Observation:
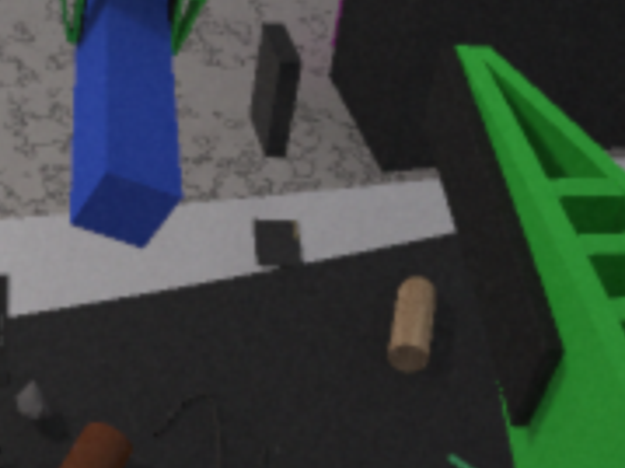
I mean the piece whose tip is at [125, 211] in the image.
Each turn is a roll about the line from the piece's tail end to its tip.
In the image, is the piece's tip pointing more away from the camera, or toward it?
Toward

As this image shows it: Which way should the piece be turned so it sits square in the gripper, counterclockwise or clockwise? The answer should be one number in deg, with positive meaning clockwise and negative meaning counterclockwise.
-17.0

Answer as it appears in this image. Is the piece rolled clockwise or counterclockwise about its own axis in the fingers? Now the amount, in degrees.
17.0 degrees clockwise

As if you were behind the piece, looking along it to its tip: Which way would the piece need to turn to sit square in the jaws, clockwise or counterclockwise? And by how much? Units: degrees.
17.0 degrees clockwise
